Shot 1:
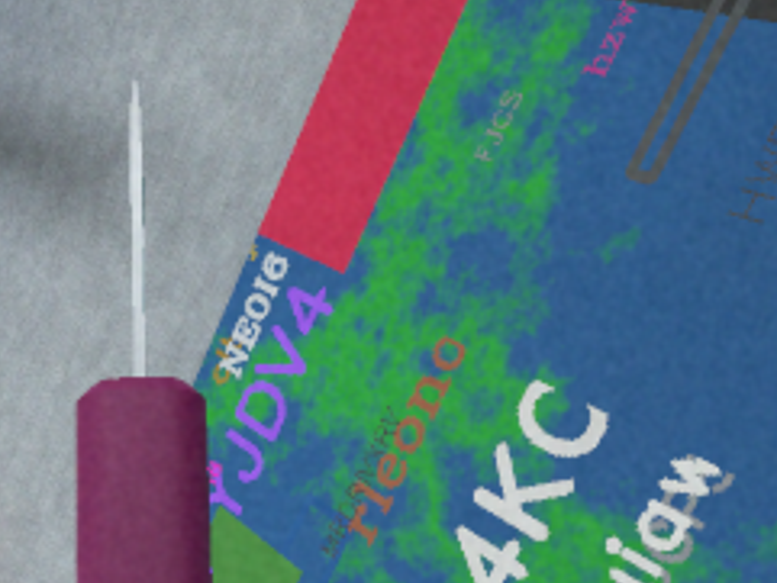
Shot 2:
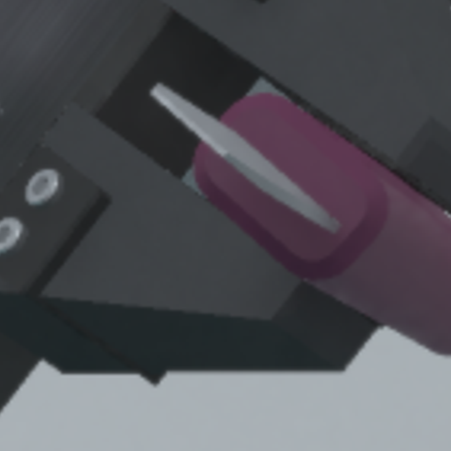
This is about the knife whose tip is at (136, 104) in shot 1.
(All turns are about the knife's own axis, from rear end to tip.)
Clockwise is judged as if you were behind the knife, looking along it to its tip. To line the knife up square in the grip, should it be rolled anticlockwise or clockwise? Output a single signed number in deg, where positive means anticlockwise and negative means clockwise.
-5

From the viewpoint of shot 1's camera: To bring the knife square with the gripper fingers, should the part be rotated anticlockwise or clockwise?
clockwise

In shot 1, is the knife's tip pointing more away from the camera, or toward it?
away
